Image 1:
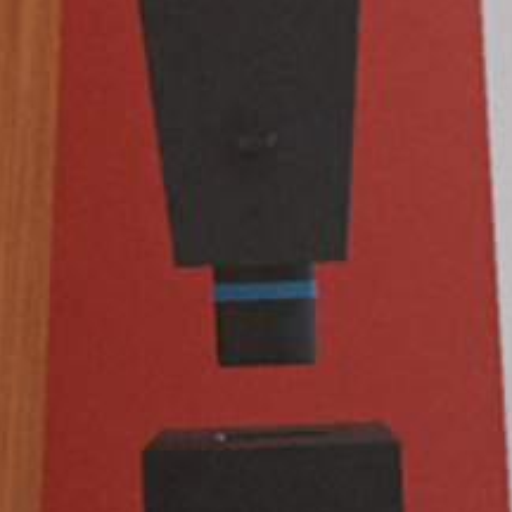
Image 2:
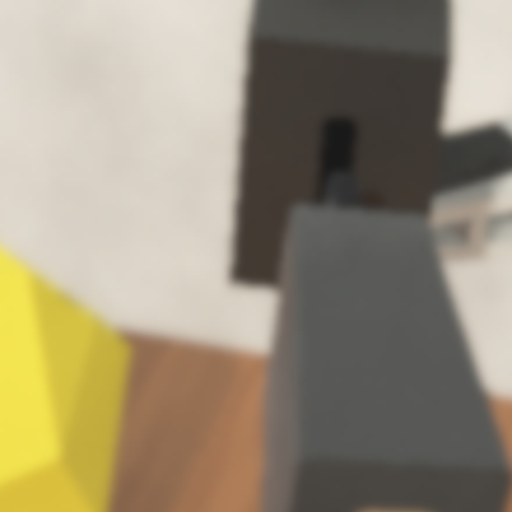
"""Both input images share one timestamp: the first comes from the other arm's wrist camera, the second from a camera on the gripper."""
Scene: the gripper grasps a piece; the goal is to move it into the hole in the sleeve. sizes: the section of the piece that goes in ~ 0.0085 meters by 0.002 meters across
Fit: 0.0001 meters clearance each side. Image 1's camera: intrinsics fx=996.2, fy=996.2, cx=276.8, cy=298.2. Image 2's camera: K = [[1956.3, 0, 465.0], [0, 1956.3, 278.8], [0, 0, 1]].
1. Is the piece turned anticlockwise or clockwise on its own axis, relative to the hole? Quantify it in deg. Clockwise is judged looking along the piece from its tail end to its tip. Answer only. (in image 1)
clockwise, 3°
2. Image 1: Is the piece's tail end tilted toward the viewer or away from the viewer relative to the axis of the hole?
toward
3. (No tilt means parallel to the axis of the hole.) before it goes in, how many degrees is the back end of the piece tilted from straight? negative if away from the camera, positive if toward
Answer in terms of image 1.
+6°
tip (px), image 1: (267, 364)
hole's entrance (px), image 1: (270, 435)
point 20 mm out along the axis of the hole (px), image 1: (261, 196)
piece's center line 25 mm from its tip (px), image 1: (254, 59)
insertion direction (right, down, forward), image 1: [0.04, 1.00, -0.01]
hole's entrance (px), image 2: (336, 175)
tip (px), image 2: (334, 224)
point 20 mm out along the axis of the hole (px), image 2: (324, 353)
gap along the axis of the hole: 5.9 mm
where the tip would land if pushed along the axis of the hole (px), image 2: (338, 176)
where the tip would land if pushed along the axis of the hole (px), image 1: (270, 435)
